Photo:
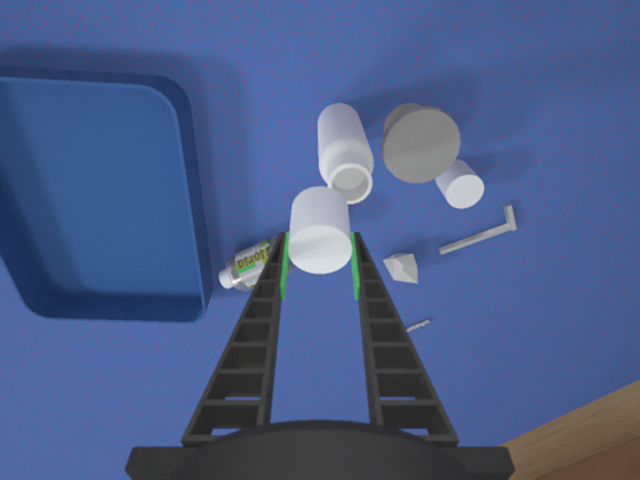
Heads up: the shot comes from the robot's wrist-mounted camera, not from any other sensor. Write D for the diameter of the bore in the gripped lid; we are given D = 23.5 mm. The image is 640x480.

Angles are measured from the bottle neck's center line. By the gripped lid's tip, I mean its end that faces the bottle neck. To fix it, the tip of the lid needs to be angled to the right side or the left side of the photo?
It needs to be angled to the left side.

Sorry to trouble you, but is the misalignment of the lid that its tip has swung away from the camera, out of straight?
No

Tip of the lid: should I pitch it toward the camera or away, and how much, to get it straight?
Away, 6°

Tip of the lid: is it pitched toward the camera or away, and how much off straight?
Toward, 6°

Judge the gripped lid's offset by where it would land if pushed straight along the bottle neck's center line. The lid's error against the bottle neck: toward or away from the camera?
Away

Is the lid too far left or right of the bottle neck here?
left

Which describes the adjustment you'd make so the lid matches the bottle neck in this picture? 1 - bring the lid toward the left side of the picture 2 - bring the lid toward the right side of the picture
2

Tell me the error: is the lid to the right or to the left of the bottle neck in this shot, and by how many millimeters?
To the left, 15.9 millimeters
